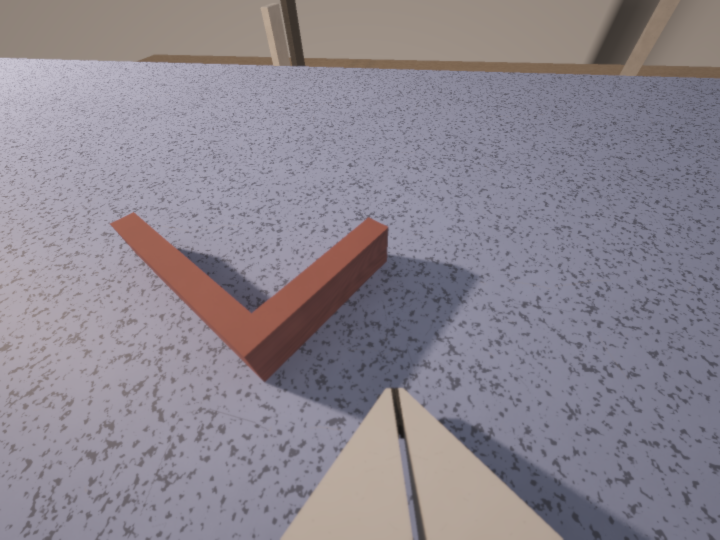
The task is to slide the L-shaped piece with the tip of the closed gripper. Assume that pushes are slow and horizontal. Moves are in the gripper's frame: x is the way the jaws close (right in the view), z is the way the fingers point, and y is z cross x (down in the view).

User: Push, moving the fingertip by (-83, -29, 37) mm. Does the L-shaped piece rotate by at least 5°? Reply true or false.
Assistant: true
